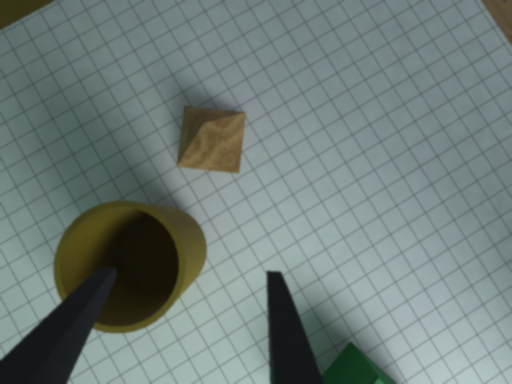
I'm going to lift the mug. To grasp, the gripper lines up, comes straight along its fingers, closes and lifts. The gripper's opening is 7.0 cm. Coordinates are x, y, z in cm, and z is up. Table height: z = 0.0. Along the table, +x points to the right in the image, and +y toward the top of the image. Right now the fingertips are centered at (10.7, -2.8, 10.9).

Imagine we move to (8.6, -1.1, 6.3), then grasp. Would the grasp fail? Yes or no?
No

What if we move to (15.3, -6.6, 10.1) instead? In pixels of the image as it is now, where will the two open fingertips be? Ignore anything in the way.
(217, 346) and (361, 348)

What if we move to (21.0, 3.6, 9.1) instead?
(326, 144) and (455, 148)
